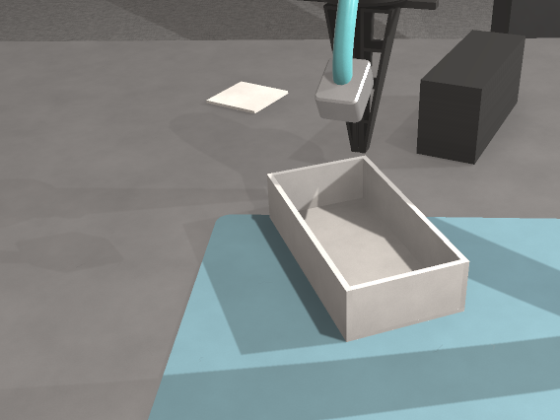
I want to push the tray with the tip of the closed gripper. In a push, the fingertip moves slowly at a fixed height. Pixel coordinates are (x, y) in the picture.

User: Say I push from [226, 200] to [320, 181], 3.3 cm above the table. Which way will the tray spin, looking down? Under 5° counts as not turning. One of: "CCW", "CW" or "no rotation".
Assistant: CW
